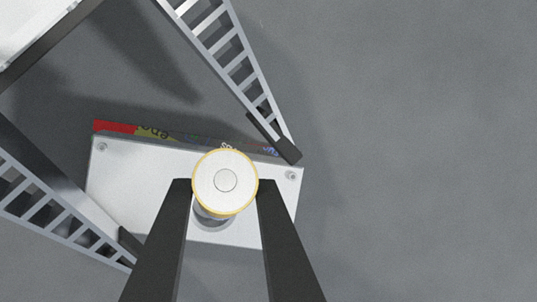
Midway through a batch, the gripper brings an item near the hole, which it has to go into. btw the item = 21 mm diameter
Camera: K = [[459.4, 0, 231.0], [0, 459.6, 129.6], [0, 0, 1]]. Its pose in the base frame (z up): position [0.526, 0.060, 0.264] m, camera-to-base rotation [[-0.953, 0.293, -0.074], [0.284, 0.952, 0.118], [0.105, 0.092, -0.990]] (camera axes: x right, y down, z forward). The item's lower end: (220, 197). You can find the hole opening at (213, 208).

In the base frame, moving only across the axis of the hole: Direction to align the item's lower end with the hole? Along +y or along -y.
+y
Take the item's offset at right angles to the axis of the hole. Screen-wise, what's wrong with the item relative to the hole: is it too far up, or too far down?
It's too far up on the screen.
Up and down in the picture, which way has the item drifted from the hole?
Up
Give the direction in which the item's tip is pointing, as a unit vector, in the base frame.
[0.03, 0.31, -0.95]
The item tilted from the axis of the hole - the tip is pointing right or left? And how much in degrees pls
3° right
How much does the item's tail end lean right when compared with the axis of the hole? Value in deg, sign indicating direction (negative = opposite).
-3
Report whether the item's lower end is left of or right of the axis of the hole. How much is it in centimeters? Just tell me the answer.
0.17 cm right
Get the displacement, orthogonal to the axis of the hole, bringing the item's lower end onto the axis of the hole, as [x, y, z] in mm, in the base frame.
[5.2, 11.4, 0.0]
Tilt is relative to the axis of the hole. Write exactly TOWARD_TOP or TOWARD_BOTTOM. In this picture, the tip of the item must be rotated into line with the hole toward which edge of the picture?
TOWARD_TOP
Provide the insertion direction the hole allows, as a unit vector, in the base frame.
[0.00, 0.00, -1.00]
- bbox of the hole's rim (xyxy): [192, 187, 233, 228]
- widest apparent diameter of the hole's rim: 42 px
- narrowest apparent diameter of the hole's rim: 40 px
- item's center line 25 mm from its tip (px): (221, 192)
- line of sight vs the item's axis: 4°
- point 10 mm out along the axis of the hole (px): (214, 213)
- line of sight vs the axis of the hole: 15°
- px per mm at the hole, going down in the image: 1.9
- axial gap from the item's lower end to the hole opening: 2.72 cm
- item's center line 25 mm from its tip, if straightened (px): (225, 211)
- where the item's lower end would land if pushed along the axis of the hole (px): (216, 184)
